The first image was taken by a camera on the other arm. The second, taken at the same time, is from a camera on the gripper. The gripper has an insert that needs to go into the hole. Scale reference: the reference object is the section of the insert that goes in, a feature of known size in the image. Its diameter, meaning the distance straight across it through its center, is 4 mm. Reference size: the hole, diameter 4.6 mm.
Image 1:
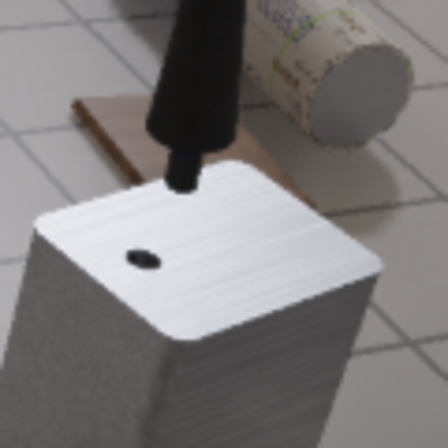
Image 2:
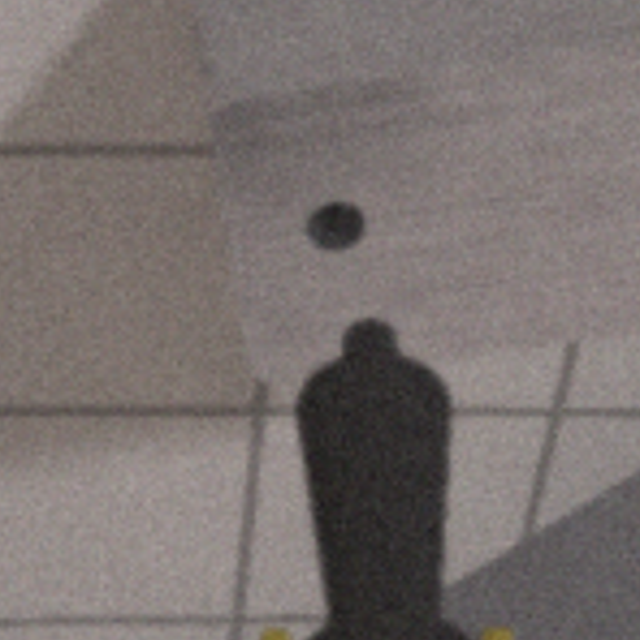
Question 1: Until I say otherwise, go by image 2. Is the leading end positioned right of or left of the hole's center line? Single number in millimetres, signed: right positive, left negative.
0.6
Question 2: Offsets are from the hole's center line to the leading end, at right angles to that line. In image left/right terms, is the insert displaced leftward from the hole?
No
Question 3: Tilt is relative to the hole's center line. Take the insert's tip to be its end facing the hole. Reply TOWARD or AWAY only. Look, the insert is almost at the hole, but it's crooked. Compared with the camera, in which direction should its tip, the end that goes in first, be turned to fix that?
TOWARD
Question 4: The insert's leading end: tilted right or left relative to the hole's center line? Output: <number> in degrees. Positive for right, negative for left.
6
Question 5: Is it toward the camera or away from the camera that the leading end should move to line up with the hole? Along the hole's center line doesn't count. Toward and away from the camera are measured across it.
toward
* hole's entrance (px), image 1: [143, 259]
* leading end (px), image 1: [181, 184]
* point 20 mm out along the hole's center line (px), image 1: [183, 114]
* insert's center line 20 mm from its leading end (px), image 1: [208, 34]
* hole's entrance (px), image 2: [335, 227]
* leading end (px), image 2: [369, 340]
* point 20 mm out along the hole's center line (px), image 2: [373, 402]
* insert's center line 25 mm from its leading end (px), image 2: [383, 599]
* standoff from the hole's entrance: 11.4 mm
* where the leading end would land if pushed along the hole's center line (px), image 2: [348, 245]
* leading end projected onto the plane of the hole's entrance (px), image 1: [158, 266]
